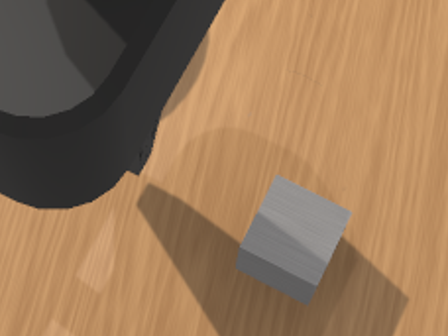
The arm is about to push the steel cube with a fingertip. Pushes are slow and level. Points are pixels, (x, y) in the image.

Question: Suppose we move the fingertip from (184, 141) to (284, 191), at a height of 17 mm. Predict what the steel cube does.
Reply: It slides, and turns clockwise by about 20° (seen from above).

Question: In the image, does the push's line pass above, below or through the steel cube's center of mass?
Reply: Above it

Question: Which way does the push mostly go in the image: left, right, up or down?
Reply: right
